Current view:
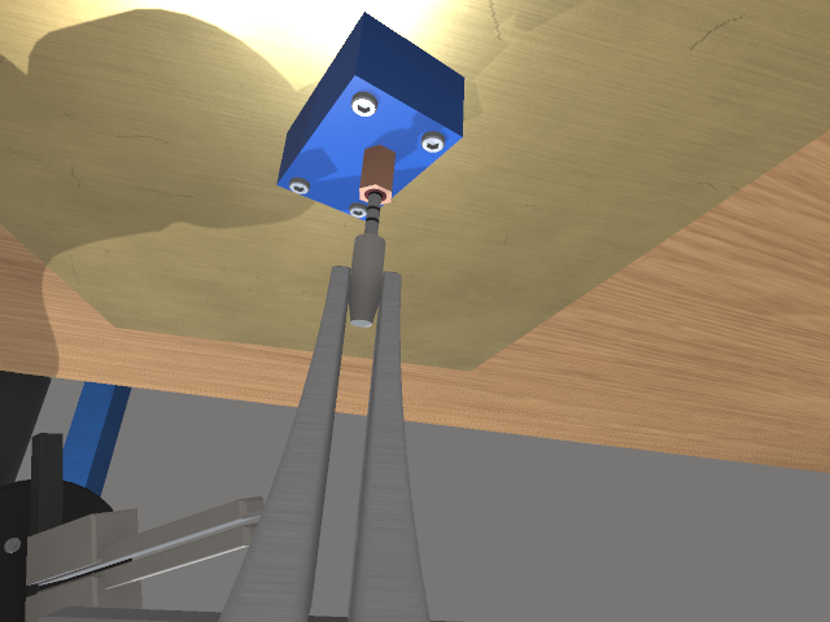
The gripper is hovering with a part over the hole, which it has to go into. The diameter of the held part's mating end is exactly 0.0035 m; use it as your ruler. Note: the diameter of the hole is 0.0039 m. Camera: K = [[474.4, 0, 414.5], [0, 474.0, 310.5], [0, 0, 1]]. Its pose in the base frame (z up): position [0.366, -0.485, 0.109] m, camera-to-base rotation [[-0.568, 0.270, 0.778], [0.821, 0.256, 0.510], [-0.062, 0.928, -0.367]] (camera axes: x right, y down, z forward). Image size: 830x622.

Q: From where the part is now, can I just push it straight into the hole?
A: Yes. It's lined up and straight, so guide it straight in.

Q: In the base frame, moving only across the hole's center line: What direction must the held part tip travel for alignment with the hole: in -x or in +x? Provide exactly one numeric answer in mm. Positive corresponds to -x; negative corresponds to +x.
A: 0.0

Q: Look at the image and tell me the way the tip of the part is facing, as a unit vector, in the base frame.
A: [0.00, 0.00, -1.00]

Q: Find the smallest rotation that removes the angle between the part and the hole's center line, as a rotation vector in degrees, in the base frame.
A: [0, 0, 0]
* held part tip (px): (375,196)
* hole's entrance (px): (375,195)
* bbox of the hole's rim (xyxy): [368, 191, 382, 199]
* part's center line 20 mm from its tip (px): (367,262)
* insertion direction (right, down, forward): [0.06, -0.93, 0.37]
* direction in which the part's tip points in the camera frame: [0.06, -0.93, 0.37]
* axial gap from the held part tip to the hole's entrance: 0.2 mm
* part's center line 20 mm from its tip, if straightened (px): (367,262)
